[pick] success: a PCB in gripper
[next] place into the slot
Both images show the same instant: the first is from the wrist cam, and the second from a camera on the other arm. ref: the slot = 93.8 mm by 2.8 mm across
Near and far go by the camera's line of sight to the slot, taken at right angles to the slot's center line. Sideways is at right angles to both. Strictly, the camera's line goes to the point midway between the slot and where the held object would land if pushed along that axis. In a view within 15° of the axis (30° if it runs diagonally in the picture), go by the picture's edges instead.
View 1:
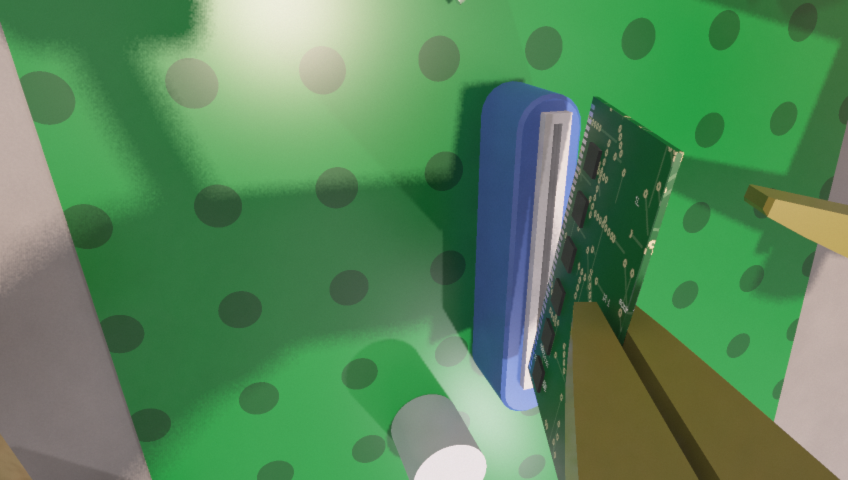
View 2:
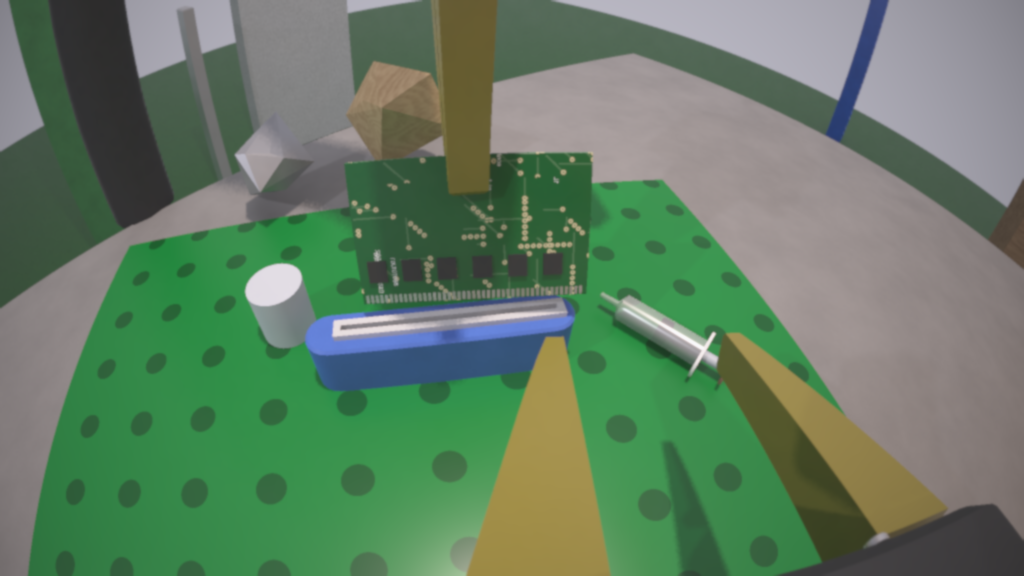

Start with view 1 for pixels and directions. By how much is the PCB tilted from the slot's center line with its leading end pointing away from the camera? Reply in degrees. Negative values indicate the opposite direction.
14

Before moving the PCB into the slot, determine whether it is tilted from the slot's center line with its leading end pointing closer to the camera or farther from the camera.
farther

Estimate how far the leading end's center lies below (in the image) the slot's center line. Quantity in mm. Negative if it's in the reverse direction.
-7.5

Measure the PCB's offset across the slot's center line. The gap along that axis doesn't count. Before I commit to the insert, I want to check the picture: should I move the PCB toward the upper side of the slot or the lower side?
Move it toward the lower side in the picture.

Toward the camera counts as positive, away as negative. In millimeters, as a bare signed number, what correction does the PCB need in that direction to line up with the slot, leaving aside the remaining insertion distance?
-7.6

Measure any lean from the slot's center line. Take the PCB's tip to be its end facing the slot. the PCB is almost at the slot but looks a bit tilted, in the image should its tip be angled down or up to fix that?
its tip should be angled down.

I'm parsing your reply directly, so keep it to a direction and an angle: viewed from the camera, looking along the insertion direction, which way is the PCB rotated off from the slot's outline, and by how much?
clockwise 7°

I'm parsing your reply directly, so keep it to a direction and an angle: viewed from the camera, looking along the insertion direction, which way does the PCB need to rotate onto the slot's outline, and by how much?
counterclockwise 7°

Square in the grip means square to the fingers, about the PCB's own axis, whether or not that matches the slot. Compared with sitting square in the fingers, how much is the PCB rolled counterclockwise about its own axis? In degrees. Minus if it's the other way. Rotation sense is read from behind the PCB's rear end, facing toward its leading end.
-7

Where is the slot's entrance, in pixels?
[545, 264]

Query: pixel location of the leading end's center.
[559, 245]

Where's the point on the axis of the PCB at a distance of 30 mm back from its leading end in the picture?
[583, 292]

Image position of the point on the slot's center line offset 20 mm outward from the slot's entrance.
[578, 291]

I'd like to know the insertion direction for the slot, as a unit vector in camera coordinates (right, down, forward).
[-0.31, -0.37, 0.87]

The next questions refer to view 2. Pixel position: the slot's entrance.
[450, 317]

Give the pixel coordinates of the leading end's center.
[474, 298]

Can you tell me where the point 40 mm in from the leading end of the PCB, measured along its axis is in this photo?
[469, 203]

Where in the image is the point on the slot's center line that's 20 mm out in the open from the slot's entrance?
[448, 282]

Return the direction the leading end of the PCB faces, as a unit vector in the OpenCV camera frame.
[0.01, 0.90, 0.44]

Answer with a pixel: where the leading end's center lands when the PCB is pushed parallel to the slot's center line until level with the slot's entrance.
[474, 312]

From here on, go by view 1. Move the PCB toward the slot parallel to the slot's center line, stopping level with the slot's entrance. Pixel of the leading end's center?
[545, 235]
